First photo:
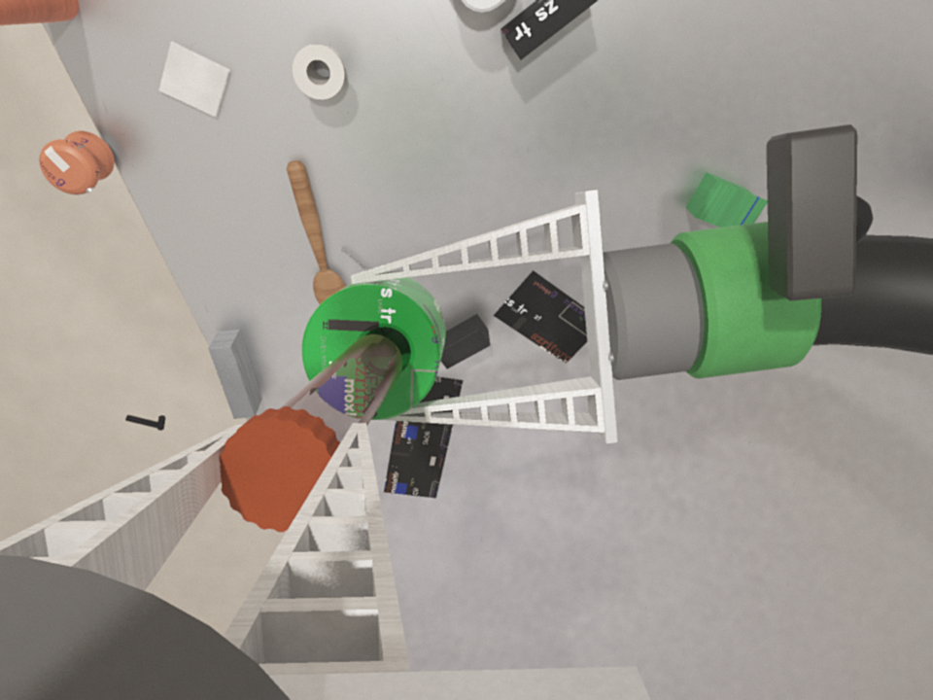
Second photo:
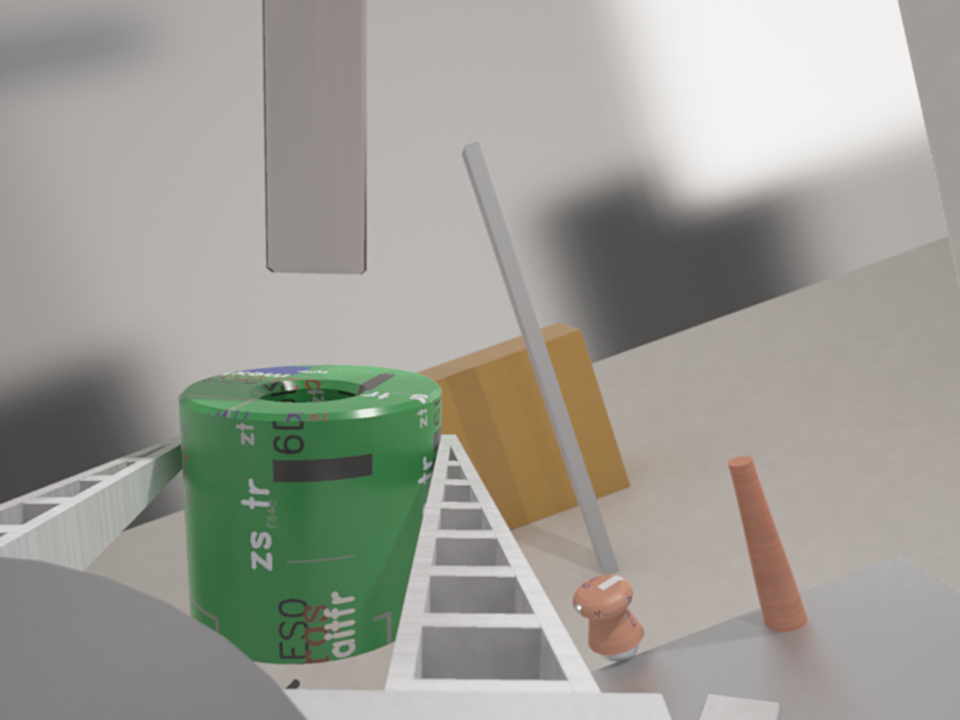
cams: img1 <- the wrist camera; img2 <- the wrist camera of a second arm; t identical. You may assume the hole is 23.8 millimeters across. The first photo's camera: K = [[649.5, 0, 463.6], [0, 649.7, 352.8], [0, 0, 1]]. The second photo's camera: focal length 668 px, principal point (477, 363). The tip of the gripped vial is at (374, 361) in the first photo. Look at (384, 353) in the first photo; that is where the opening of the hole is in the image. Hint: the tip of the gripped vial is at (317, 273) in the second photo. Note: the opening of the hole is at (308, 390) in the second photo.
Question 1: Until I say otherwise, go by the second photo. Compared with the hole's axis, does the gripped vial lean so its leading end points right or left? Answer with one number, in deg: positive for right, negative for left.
-1
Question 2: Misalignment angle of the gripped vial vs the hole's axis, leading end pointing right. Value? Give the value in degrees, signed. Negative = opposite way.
-1
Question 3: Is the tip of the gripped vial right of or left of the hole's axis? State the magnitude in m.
Right, 0.0025 m
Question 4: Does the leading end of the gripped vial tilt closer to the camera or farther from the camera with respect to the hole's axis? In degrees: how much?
Closer, 2°
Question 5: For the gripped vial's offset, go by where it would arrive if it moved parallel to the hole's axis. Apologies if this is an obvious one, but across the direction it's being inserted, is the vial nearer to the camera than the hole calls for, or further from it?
nearer
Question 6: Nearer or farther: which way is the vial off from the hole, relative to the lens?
Nearer
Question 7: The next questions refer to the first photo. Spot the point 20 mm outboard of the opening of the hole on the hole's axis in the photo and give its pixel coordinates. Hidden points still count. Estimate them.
(378, 363)
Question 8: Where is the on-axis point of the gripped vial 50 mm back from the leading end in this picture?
(346, 395)
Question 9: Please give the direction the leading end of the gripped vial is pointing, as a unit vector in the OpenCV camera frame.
[0.06, -0.22, 0.97]
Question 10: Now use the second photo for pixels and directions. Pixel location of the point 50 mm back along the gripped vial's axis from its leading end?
(316, 51)
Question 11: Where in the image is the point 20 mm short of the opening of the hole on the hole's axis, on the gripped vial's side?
(306, 308)
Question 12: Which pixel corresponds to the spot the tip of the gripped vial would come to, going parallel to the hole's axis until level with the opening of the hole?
(319, 390)
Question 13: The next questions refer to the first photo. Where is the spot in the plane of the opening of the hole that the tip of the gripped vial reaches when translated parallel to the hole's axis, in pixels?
(384, 347)
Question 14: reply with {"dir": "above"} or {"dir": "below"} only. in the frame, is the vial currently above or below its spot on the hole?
{"dir": "above"}
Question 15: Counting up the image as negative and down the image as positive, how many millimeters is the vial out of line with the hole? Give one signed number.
-2.7 mm
